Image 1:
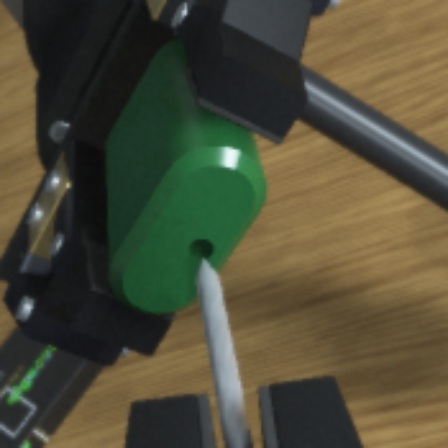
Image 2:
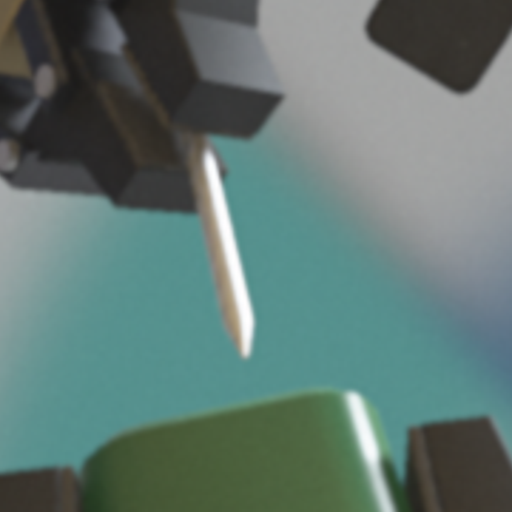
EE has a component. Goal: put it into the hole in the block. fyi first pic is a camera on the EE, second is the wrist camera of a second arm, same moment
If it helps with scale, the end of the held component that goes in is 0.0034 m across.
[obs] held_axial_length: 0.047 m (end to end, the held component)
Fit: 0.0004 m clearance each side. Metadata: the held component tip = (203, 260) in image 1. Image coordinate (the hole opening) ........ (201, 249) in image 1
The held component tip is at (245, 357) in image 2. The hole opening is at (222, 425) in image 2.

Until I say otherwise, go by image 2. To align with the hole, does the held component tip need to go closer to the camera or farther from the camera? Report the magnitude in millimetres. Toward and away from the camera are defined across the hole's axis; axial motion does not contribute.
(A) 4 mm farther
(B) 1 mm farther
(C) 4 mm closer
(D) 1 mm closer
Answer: C

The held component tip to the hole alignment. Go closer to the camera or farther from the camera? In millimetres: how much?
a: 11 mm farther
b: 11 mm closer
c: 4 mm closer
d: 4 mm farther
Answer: c

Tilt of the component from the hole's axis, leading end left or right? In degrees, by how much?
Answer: 2 degrees left

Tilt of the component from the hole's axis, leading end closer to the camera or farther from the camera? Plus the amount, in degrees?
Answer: 0 degrees
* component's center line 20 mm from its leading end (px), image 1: (219, 343)
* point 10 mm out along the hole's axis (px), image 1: (206, 286)
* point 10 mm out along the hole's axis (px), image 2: (205, 355)
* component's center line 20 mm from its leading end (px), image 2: (217, 235)
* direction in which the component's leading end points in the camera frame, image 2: [0.19, 0.77, -0.61]
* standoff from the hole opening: 11 mm
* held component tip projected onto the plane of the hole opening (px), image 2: (265, 433)
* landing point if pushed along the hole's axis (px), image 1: (197, 219)
